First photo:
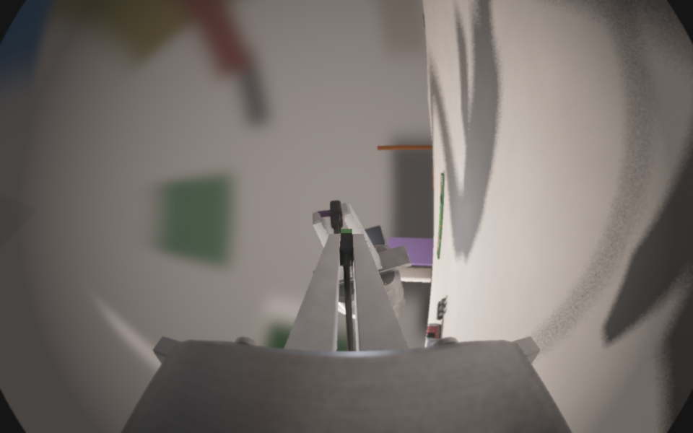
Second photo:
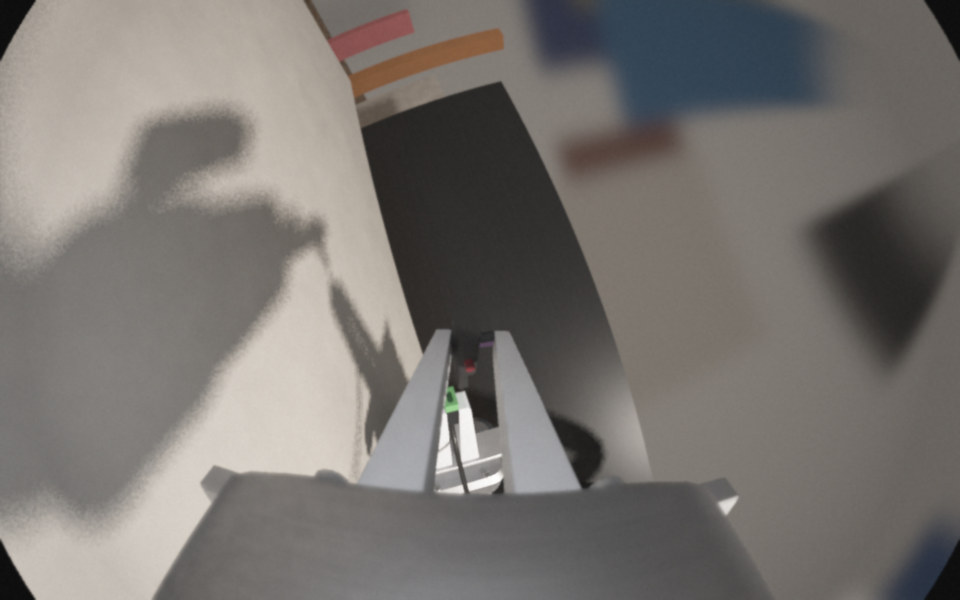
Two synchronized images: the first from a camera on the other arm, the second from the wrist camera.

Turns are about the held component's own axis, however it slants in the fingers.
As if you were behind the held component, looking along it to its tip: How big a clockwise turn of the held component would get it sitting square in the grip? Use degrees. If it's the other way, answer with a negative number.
15
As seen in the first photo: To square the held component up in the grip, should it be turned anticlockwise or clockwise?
anticlockwise
